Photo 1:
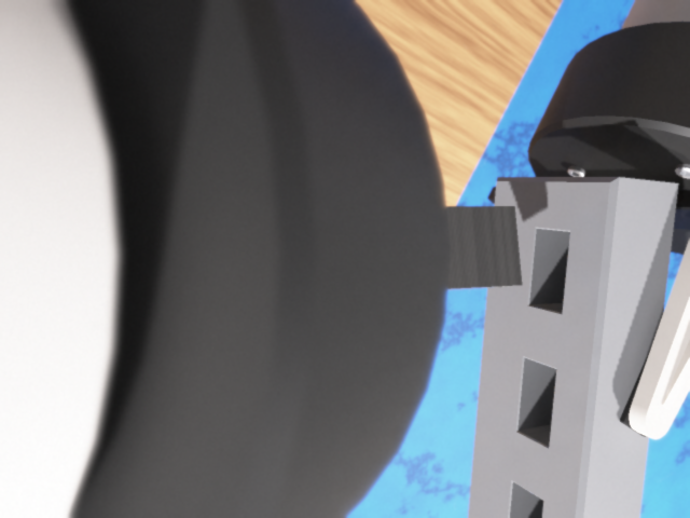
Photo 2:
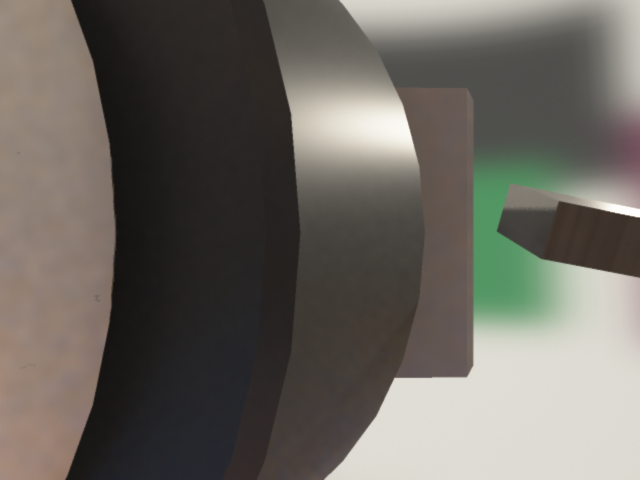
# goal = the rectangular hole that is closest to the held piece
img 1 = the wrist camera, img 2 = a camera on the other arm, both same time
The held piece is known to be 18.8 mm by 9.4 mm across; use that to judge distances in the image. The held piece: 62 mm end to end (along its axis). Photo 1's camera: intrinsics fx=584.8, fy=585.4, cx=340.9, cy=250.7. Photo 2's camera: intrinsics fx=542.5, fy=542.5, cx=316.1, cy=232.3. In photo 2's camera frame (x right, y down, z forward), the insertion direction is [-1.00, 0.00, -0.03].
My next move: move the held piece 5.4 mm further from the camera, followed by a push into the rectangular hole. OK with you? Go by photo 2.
No. Swing the held piece's rear end 10.7° toward the top of the picture and 3.0° nearer to the camera, pivoting on its tip. Twist it 13.2° clockwise, as seen from its rear end. Then make that move, and guide it straight in.

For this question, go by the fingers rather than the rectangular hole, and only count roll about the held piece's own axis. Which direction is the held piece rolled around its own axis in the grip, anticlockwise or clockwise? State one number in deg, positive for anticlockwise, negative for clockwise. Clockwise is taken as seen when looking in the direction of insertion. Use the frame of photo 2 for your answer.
6.4
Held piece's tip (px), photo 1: [507, 247]
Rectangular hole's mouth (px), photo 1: [548, 269]
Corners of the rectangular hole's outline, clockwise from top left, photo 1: [535, 228], [569, 231], [561, 312], [528, 304]
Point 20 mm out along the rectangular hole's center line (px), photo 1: [489, 270]
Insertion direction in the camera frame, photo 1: [0.88, 0.01, 0.48]
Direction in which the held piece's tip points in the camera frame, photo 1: [0.95, -0.03, 0.31]
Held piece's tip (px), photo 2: [524, 217]
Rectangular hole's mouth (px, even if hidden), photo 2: [433, 216]
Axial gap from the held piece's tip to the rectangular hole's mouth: 14.3 mm
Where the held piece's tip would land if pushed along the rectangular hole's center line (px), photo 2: [441, 217]
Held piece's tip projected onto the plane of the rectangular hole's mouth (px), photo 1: [548, 248]
